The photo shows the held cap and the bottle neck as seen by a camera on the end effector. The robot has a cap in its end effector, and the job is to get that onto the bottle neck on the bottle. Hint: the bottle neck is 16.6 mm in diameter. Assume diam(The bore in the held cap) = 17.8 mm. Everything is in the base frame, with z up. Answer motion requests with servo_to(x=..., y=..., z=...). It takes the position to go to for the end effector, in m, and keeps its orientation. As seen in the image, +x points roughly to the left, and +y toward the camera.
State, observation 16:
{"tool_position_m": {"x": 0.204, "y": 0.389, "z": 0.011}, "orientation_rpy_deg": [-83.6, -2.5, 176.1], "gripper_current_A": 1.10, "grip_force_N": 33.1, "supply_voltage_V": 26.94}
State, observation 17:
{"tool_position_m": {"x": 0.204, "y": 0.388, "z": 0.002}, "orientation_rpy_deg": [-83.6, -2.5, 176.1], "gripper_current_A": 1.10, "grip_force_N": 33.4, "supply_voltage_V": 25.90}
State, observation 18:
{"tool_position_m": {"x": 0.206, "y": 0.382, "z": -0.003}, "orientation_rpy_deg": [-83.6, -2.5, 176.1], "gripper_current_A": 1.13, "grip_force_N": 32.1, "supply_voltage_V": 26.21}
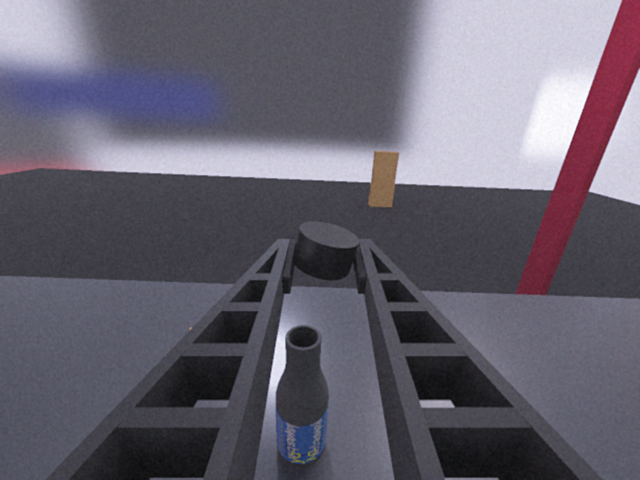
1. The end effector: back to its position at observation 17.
servo_to(x=0.204, y=0.388, z=0.002)
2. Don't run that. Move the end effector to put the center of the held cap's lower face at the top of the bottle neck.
servo_to(x=0.212, y=0.378, z=-0.043)
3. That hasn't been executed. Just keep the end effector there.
servo_to(x=0.206, y=0.382, z=-0.003)
